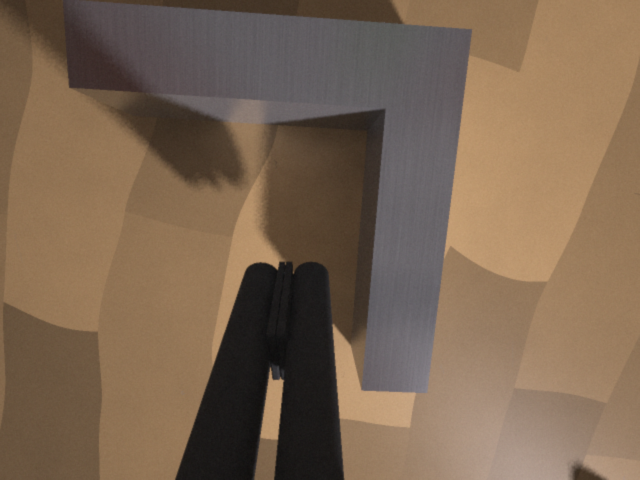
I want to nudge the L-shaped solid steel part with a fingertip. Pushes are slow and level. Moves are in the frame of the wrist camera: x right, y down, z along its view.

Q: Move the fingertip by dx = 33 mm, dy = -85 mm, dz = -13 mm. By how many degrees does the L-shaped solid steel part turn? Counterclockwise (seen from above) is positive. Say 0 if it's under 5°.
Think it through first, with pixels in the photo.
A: The push goes from [287, 281] to [386, 18].
In the photo, it goes mostly up.
The center of mass is at [332, 160]. Projected to the push's height, it's at [334, 156].
The push's line passes through the center of mass.
Pushing up, through the center of mass, slides it with almost no turn.
Answer: 0

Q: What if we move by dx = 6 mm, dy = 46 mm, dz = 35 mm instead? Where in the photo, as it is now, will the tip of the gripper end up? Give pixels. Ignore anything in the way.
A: [307, 367]

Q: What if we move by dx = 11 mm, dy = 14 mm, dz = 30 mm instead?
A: [317, 303]
